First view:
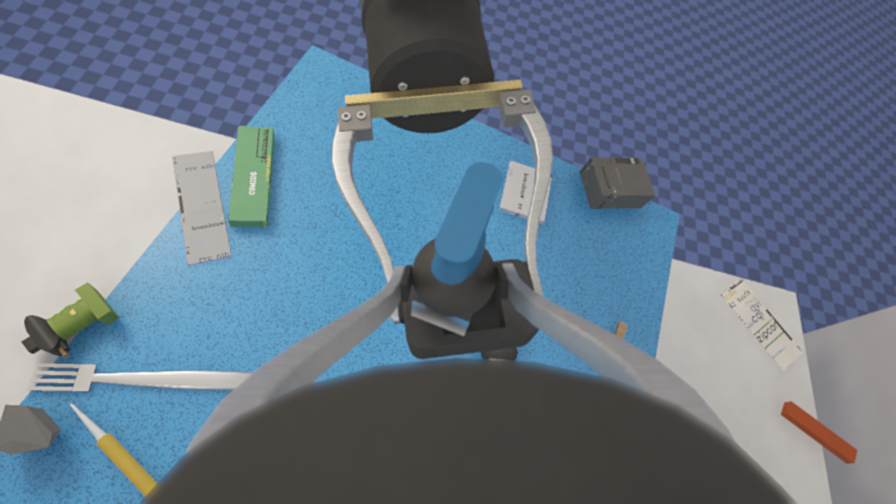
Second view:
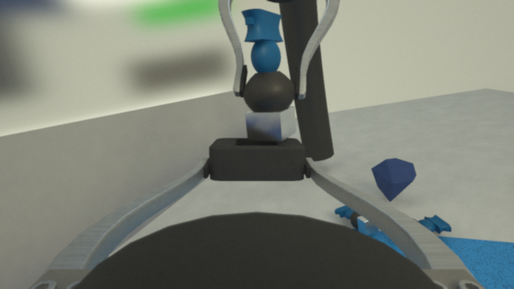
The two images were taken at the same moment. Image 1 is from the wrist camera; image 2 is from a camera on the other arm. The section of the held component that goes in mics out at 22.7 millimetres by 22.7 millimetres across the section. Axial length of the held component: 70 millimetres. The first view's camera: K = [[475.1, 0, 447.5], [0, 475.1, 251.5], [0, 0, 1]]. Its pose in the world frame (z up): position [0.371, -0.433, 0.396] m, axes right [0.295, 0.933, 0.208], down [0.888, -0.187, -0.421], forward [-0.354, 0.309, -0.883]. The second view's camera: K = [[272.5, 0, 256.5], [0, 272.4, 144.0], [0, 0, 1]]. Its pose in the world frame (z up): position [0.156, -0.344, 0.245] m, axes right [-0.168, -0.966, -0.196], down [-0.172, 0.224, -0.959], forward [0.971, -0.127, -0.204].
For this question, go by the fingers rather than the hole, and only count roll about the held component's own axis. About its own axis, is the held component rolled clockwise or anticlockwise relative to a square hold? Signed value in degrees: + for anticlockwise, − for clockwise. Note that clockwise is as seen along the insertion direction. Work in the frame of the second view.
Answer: -21.5
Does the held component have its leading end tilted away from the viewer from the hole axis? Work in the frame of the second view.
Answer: Yes
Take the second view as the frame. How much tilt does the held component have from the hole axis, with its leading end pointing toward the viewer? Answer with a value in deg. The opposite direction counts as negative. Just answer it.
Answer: -5.5
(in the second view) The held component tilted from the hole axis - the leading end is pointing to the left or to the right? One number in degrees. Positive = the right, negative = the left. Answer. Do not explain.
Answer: +5.1
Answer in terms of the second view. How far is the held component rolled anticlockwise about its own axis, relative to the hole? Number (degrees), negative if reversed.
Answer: -28.3
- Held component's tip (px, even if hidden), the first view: (447, 302)
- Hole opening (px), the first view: (470, 301)
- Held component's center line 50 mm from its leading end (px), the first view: (461, 243)
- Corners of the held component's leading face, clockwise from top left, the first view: (432, 271), (479, 289), (462, 335), (412, 315)
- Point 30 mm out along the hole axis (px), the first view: (475, 277)
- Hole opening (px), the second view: (256, 142)
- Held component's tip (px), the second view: (272, 136)
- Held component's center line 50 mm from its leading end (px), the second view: (265, 52)
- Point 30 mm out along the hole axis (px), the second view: (256, 93)
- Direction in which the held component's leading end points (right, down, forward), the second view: [0.09, 0.96, 0.27]
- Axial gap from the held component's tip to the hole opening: 3.5 mm
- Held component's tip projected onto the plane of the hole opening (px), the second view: (272, 141)
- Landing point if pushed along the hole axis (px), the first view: (446, 304)
